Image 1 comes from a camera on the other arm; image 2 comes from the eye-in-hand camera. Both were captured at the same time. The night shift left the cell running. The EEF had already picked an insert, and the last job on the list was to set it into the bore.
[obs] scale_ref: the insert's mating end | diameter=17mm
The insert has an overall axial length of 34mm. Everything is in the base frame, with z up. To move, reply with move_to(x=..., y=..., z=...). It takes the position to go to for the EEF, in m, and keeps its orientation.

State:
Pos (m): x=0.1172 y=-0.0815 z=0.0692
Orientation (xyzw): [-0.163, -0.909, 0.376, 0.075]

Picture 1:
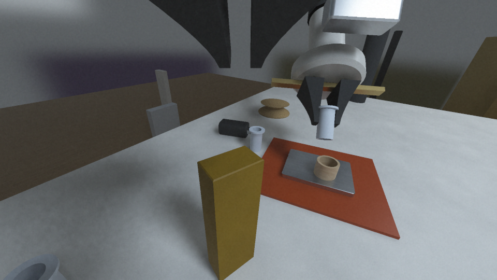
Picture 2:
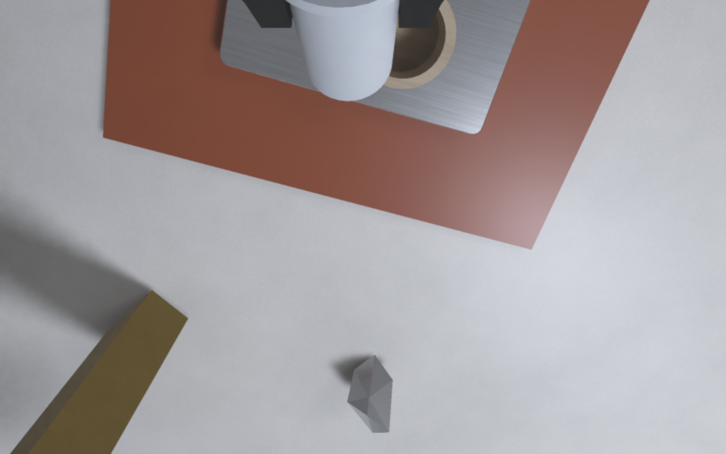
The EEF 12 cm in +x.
move_to(x=0.2372, y=-0.0815, z=0.0692)
